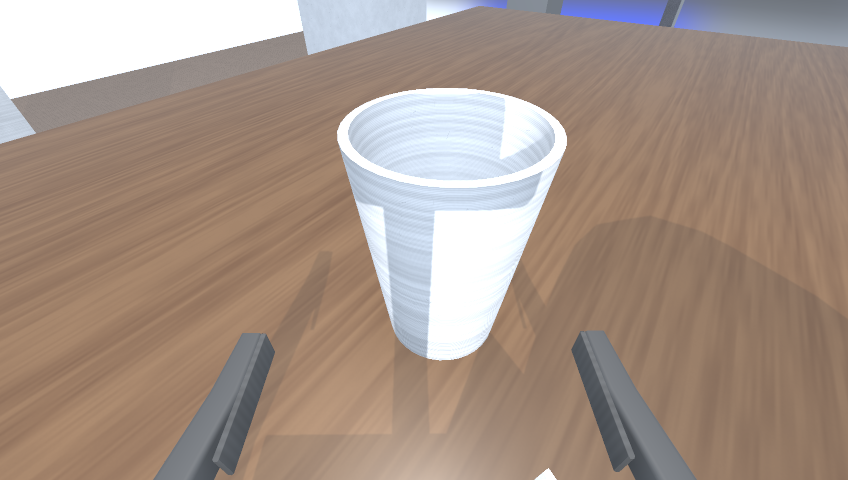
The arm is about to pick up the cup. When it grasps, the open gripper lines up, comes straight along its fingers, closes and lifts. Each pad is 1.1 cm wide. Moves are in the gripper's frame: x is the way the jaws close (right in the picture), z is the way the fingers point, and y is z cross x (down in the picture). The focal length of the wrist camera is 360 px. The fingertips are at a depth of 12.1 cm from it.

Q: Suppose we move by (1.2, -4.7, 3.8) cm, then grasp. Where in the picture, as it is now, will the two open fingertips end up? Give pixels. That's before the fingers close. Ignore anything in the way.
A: (302, 160) and (612, 158)

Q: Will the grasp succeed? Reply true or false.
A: true

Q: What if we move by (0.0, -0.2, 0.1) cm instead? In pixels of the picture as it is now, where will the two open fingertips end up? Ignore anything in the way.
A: (269, 336) and (576, 334)

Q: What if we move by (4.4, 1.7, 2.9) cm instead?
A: (406, 305) and (644, 303)

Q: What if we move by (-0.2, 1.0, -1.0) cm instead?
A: (264, 384) and (570, 382)

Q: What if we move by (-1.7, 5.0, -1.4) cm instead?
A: (253, 444) and (510, 442)

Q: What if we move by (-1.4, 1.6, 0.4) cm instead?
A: (248, 357) and (521, 355)

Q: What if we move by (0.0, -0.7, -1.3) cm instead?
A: (251, 368) and (595, 366)
